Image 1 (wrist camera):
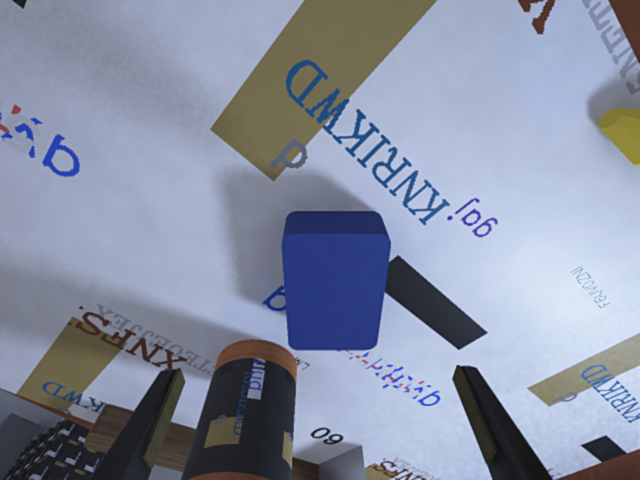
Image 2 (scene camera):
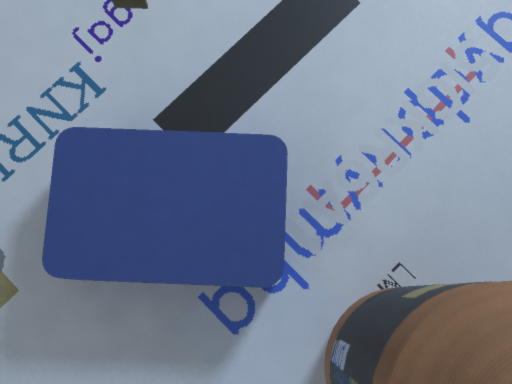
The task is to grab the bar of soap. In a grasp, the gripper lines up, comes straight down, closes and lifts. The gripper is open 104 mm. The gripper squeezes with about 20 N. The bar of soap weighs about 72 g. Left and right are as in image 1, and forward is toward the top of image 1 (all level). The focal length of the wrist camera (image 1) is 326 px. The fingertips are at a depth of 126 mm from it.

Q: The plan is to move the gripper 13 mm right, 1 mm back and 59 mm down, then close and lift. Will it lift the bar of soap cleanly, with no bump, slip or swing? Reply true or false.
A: true

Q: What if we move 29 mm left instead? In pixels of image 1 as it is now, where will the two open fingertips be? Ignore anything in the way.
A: (108, 375) and (379, 372)

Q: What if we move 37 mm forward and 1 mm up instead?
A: (156, 304) and (480, 301)

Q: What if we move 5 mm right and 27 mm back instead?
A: (209, 413) and (452, 411)

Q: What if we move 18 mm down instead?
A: (197, 338) and (439, 336)

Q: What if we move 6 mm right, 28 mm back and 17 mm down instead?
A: (221, 380) and (441, 377)

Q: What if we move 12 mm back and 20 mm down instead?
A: (204, 353) and (432, 350)

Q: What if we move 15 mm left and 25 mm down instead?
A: (169, 325) and (400, 322)

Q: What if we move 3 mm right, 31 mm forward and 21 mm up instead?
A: (143, 368) and (512, 364)
